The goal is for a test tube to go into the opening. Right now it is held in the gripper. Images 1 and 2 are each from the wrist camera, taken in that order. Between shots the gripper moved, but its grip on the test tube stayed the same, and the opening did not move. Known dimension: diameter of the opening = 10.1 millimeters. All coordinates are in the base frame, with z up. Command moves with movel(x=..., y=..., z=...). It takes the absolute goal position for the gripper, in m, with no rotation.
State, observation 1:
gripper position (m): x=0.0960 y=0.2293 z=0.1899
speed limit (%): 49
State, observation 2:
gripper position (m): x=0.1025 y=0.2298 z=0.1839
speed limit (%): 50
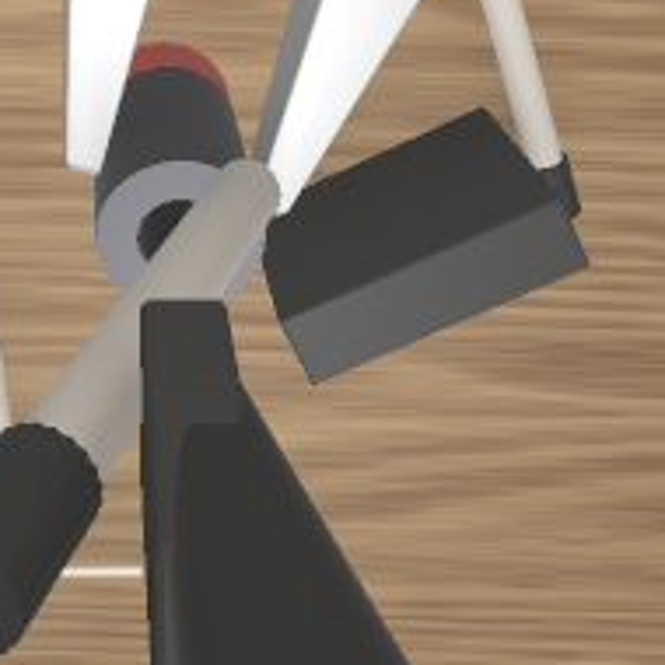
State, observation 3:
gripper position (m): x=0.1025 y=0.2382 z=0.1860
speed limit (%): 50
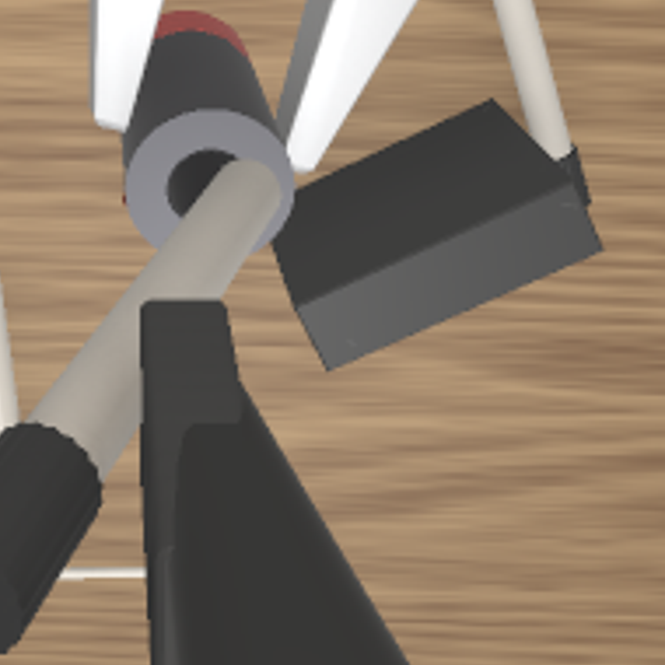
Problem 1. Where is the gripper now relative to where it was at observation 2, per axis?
x=0.0000 y=0.0084 z=0.0021

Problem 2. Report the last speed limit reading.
50%

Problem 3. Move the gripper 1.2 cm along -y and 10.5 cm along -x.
movel(x=-0.0025, y=0.2262, z=0.1860)
